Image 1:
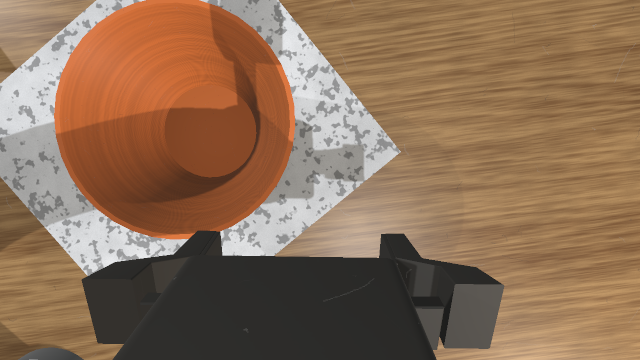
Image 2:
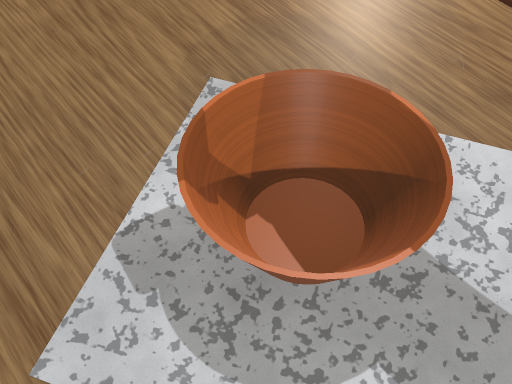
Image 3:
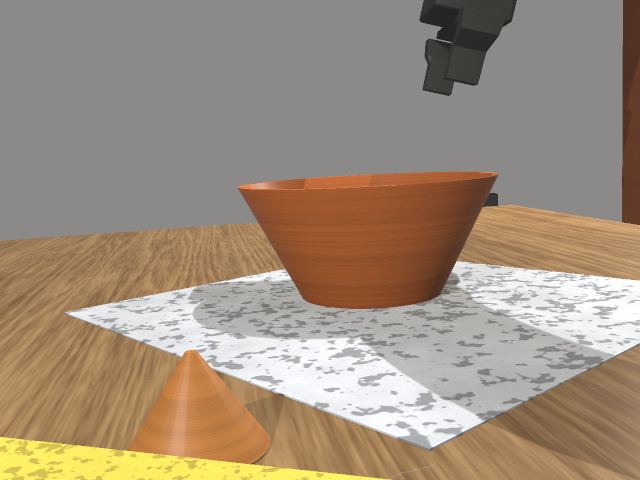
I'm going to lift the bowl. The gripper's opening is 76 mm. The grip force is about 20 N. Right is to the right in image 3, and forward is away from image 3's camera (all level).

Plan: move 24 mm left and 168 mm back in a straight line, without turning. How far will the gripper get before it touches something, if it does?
All the way
